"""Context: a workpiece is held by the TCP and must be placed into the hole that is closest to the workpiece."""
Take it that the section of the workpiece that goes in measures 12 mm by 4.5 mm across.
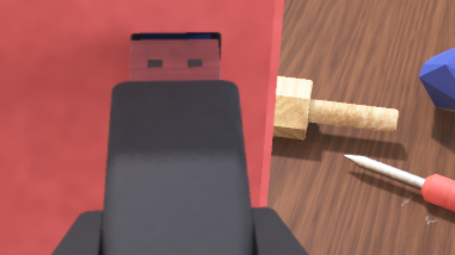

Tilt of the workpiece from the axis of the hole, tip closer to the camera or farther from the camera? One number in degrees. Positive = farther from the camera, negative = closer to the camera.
0

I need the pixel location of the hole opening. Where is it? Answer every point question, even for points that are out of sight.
(176, 47)

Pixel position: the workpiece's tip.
(174, 52)

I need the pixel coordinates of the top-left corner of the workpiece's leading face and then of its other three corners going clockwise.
(130, 39), (218, 38), (217, 64), (132, 66)

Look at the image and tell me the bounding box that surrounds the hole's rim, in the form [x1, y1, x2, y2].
[130, 32, 221, 63]

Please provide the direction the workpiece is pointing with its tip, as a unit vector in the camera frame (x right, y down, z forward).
[-0.04, -0.69, 0.73]

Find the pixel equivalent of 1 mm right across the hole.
7.1

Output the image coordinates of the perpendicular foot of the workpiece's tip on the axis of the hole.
(176, 52)

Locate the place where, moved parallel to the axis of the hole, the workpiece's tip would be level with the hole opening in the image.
(174, 47)

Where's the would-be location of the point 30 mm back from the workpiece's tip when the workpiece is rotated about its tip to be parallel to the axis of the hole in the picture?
(177, 206)
